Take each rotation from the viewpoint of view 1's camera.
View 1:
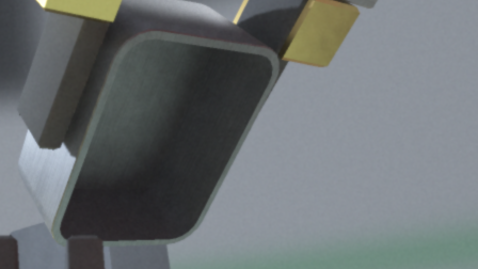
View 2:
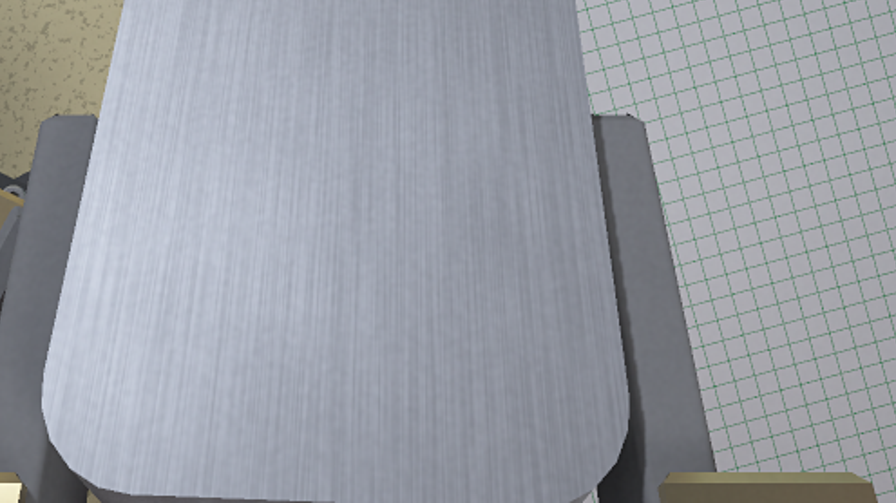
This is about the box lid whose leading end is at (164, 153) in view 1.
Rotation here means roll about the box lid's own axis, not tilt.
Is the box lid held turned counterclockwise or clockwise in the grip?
Counterclockwise

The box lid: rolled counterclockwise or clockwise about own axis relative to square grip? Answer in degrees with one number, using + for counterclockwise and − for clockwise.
2
